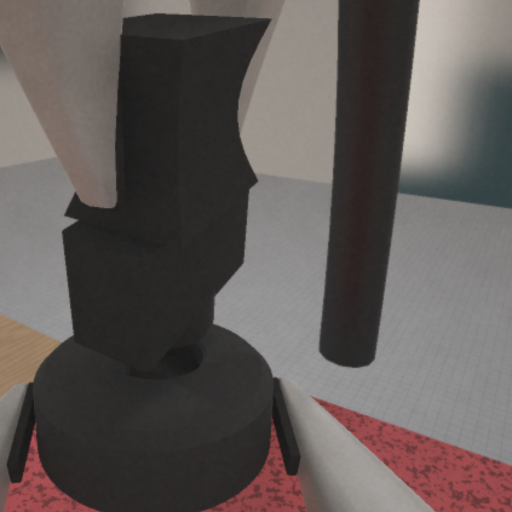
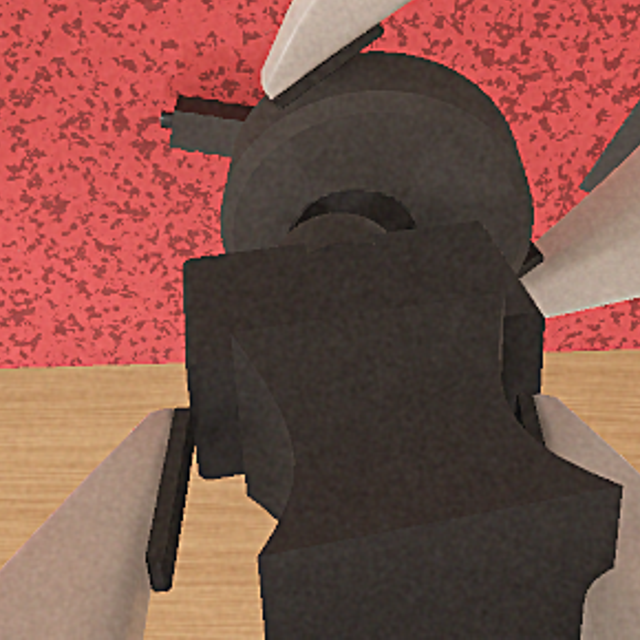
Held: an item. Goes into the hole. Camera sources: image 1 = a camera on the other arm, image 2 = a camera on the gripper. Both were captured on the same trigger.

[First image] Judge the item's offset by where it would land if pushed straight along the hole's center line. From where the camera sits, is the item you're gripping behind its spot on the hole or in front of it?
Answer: Behind
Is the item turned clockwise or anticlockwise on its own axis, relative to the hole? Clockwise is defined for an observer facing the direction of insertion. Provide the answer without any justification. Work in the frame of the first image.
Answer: clockwise
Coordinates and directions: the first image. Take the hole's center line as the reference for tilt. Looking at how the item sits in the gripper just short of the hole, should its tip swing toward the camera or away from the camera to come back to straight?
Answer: Its tip should swing 13° toward the camera.
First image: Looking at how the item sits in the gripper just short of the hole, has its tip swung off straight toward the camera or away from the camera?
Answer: Its tip has swung 13° away from the camera.
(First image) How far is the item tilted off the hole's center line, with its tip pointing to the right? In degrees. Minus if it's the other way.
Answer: 0
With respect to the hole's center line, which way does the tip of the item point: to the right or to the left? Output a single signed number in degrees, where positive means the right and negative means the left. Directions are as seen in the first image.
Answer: 0
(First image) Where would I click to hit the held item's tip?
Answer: (168, 319)
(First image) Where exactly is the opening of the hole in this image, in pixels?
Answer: (157, 352)
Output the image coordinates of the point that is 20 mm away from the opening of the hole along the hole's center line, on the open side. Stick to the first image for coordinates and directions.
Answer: (156, 266)
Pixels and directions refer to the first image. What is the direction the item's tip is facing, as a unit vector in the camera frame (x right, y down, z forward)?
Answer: [0.00, 0.89, 0.46]
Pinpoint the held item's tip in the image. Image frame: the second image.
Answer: (333, 268)
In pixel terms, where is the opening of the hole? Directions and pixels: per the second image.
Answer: (355, 245)
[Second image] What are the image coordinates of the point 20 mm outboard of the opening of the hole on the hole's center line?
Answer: (356, 332)
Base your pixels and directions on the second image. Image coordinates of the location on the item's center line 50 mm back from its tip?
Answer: (415, 523)
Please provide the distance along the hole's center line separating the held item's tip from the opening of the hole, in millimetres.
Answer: 7 mm
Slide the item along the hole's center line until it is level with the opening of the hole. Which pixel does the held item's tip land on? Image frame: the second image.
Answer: (333, 241)
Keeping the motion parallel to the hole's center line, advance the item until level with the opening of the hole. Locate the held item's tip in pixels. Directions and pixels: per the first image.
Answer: (168, 346)
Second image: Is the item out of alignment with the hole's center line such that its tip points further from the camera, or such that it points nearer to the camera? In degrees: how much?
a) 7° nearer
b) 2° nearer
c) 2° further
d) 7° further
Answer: d
